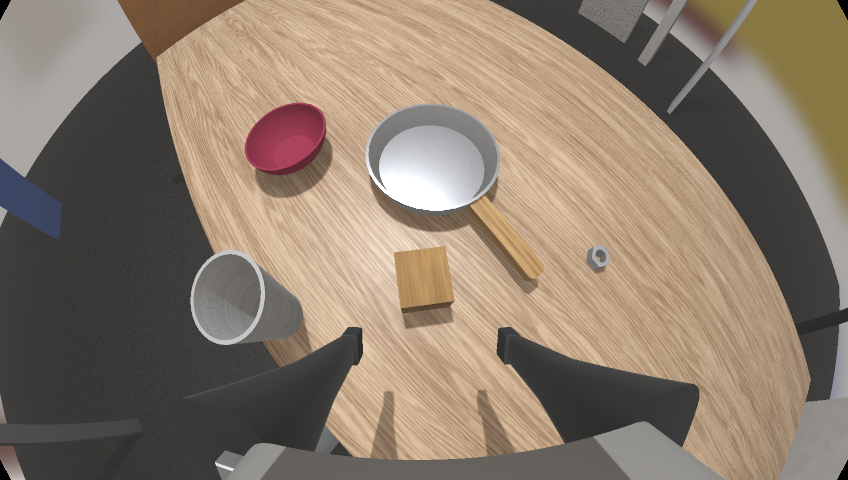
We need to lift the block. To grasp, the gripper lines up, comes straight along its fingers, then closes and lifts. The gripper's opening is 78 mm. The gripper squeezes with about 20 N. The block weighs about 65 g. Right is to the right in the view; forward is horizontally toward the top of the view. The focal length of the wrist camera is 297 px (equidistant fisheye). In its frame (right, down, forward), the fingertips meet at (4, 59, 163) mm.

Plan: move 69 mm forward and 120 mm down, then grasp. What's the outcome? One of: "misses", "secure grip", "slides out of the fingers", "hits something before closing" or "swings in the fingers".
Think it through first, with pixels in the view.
Open fingertips: (384, 275) and (461, 276)
Their height above the table: 14 mm
Way in: clear.
The fingers overlap it by 33 mm from their tips.
Width at the pads: 51 mm
Once gripped, the pads press on it about 5° from head-on.
Weight: about 65 g
Center of mass: (422, 281)
The pads can hold that.
Answer: secure grip

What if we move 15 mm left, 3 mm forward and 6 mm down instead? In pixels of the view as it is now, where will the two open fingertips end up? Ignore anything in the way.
(340, 334) and (469, 337)

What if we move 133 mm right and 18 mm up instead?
(592, 331) and (675, 317)

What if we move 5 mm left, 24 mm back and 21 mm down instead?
(360, 377) and (481, 378)

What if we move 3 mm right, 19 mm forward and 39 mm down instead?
(377, 316) and (486, 317)

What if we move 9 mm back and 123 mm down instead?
(383, 353) and (463, 353)

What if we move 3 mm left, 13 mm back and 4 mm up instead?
(356, 364) and (494, 364)

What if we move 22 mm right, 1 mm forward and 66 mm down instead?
(404, 343) and (501, 341)

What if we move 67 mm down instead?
(376, 343) and (474, 343)
